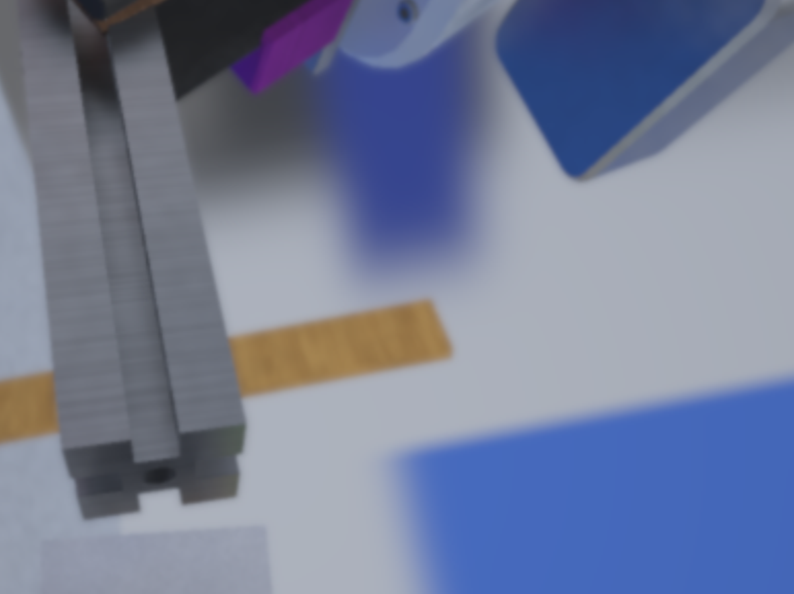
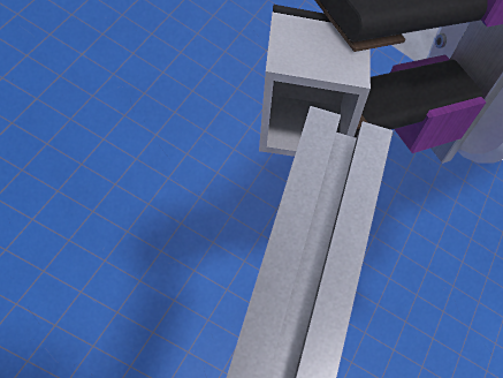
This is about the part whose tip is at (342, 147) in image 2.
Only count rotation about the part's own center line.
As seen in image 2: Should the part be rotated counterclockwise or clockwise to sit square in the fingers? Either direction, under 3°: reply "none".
counterclockwise
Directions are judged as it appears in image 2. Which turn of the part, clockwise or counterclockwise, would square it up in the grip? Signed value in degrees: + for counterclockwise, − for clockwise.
+6
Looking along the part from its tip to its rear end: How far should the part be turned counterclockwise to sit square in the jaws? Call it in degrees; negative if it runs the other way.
-6
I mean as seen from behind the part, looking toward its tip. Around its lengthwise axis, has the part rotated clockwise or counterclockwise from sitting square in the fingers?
clockwise
